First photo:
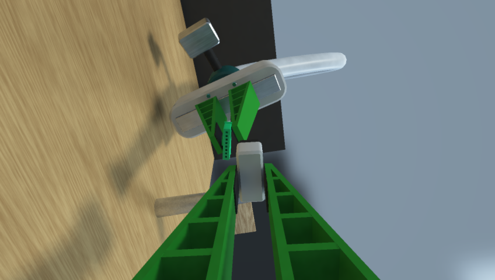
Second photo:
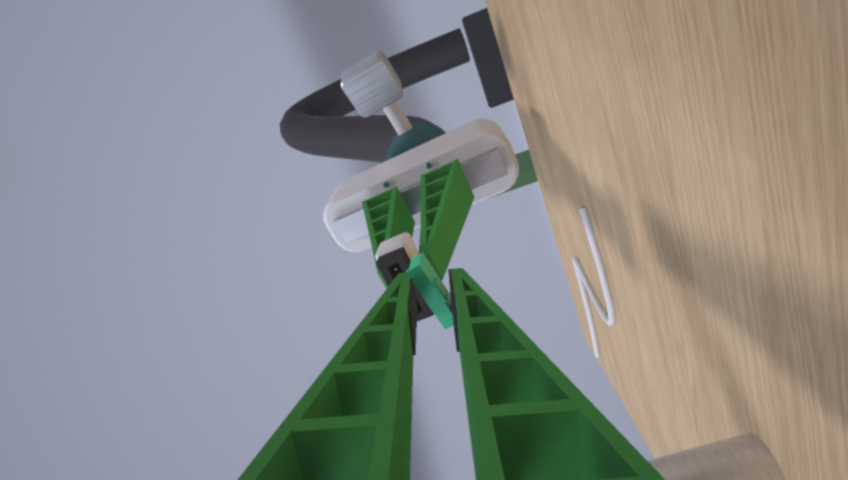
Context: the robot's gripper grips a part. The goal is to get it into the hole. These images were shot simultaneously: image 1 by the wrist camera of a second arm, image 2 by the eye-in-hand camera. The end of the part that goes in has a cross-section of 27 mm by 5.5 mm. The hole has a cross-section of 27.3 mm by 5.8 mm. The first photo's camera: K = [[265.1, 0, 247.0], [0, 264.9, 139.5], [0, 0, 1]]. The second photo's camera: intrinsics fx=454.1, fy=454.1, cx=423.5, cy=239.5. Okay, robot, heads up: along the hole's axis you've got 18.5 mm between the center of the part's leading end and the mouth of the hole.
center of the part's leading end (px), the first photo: (226, 144)
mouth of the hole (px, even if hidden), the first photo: (250, 161)
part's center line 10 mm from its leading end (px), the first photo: (227, 139)
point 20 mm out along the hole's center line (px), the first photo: (250, 150)
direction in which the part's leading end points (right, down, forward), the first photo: [-0.01, 0.38, -0.92]
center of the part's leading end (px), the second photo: (434, 281)
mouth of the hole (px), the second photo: (405, 289)
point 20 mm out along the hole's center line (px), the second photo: (400, 311)
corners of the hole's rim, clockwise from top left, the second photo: (386, 267), (397, 262), (423, 311), (412, 315)
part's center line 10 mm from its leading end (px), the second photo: (433, 292)
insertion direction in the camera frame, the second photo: [0.06, -0.35, 0.93]
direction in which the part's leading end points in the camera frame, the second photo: [0.06, -0.35, 0.93]
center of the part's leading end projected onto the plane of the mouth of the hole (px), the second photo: (435, 263)
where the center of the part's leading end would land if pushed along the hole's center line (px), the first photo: (224, 155)
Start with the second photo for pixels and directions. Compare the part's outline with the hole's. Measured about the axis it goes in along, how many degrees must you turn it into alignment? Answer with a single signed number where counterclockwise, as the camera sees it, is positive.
-7 degrees
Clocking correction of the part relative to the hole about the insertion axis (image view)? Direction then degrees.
CW 7 deg
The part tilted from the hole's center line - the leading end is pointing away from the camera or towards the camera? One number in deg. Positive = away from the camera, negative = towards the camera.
0
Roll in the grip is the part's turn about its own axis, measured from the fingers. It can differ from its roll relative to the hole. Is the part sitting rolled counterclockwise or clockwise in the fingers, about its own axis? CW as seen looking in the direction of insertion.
counterclockwise
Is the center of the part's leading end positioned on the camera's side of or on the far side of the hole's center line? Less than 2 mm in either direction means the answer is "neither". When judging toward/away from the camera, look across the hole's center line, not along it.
camera's side
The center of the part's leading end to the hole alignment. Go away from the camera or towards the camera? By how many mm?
away, 16 mm
